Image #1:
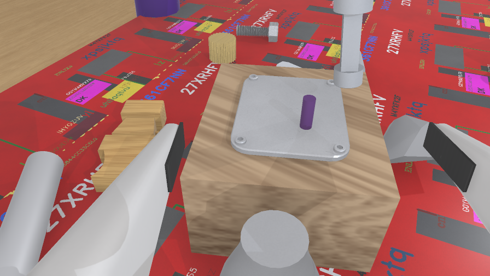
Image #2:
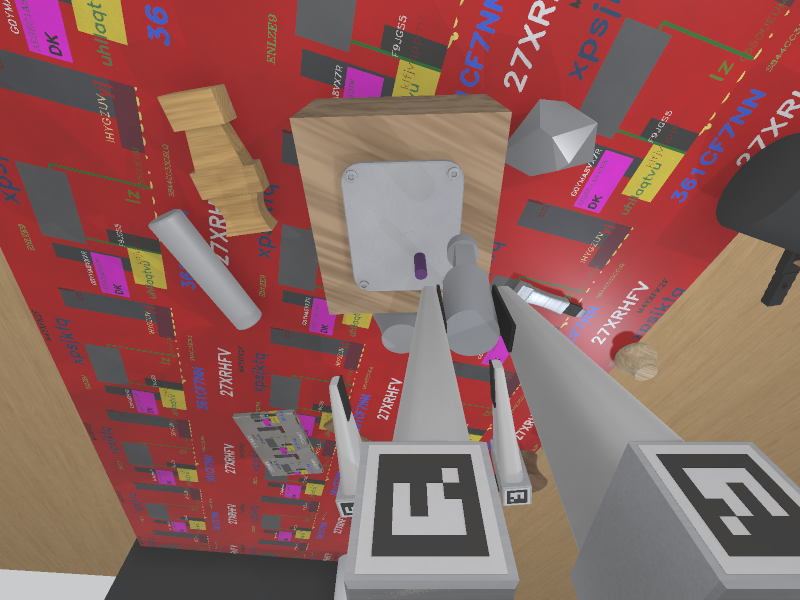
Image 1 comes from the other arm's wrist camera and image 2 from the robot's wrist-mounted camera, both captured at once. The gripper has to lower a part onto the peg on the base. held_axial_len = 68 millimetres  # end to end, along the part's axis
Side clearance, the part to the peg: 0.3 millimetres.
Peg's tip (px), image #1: [309, 98]
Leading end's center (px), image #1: [347, 82]
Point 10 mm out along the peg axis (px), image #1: [312, 80]
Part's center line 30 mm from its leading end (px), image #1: [351, 23]
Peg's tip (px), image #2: [421, 274]
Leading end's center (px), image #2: [462, 247]
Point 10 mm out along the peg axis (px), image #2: [422, 286]
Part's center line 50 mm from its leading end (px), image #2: [467, 302]
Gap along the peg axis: 1.1 mm
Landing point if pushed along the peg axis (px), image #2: [461, 246]
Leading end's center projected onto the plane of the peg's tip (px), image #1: [347, 84]
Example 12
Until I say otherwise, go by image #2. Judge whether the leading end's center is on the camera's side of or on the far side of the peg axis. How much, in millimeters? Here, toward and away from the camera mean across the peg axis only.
Camera's side, 11.3 mm
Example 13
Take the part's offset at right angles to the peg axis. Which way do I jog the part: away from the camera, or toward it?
away
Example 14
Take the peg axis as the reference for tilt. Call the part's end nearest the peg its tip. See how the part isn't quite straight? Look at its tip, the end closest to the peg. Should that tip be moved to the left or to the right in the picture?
Left
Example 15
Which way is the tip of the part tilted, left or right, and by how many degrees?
Right, 5 degrees
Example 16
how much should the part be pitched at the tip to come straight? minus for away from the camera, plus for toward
+7°
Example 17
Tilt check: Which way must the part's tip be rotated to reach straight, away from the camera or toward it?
The tip must be rotated 7° toward the camera.
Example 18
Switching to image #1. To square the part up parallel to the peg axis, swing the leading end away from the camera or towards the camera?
Away
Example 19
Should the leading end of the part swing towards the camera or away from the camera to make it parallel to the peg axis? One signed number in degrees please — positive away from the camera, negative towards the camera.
5
